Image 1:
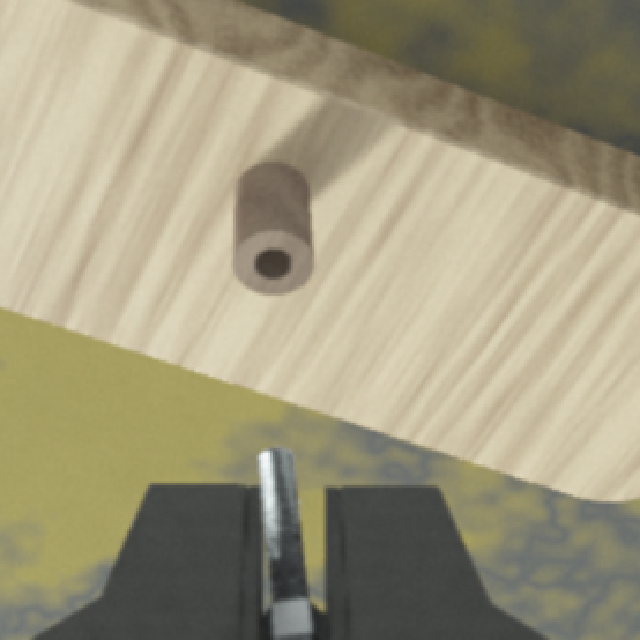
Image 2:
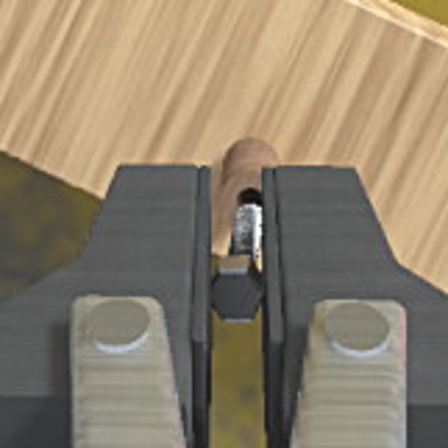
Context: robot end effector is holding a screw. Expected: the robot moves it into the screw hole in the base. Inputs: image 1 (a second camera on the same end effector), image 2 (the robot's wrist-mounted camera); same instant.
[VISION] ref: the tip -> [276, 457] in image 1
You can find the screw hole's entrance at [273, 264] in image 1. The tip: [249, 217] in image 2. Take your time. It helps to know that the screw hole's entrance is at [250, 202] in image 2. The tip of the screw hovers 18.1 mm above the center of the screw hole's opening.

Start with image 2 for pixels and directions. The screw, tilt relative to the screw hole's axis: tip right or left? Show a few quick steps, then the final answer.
Tip at [249, 217]
10 mm back along its center line: [242, 258]
If it were straight, that would be at [249, 263]
The difference has a component of 6.9 px left
At about 10.37 px/mm, that's 6.9 / 10.37 = 0.7 mm
Its rear end leans asin(0.7 / 10) = 4° that way, so its tip points right
Answer: right
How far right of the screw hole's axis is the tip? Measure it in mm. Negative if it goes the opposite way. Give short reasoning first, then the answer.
Tip at [249, 217], screw hole at [250, 202]
Gap along the axis ≈ 18.1 mm
Pushed straight in, it lands at [250, 153]
Its miss has a component of 0.8 px left
Scale that way ≈ 8.07 px/mm
Offset = 0.8 / 8.07 = 0.1 mm
Answer: -0.1
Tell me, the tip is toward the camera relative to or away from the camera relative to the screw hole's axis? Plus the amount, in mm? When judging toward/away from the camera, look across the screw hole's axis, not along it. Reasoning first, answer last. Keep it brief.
Image 2: tip at [249, 217], screw hole at [250, 202]
Image 1: tip at [276, 457], screw hole at [273, 264]
Let g be the gap along the axis, d the offset away from image 2's camera, and s the offset to the right in image 2
s ≈ -0.1 mm
In image 2 it looks 1.5 mm out along the axis: 0.39 g + 0.92 d = 1.5
In image 1 it looks 16.1 mm out along the axis: 0.63 g - 0.78 d - 0.02 s = 16.1
Solving: g = 18.1 mm, d = -6.0 mm
Answer: 6.0 mm toward
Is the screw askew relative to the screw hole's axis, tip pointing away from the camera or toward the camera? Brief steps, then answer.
If it were straight, the screw would be seen about 24° from end-on
It's seen about 21° from end-on
Its rear end leans 24 - 21 = 3° toward the camera, so its tip points away from the camera
Answer: away
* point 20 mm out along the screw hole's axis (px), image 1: [276, 421]
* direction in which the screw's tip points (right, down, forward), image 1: [-0.05, -0.50, 0.86]
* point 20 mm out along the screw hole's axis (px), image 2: [249, 283]
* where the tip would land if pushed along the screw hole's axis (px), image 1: [273, 313]
